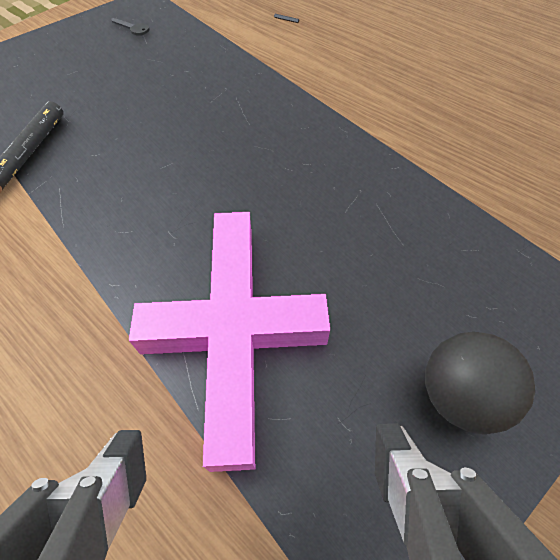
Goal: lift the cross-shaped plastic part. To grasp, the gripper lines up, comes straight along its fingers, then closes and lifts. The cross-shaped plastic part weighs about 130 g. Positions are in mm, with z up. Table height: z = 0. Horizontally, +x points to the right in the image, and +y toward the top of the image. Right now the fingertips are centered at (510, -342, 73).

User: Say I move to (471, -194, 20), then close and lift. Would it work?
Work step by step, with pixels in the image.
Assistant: Open fingertips: (149, 239) and (279, 236)
Their height above the table: 20 mm
Way in: clear.
The fingers overlap it by 13 mm from their tips.
Width at the pads: 27 mm
Once gripped, the pads press on it about 10° from head-on.
Weight: about 130 g
Center of mass: (232, 324)
The pads can hold that.
Answer: Yes.

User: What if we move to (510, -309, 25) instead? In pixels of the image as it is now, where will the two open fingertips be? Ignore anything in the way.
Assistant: (181, 403) and (351, 399)
